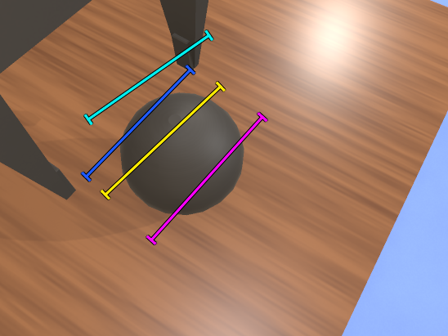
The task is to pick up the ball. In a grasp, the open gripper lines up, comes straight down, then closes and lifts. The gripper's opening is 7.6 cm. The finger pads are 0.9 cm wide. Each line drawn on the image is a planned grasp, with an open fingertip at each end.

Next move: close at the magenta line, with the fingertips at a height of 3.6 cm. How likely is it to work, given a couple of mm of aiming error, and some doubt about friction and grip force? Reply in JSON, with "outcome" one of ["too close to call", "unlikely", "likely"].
{"outcome": "unlikely"}
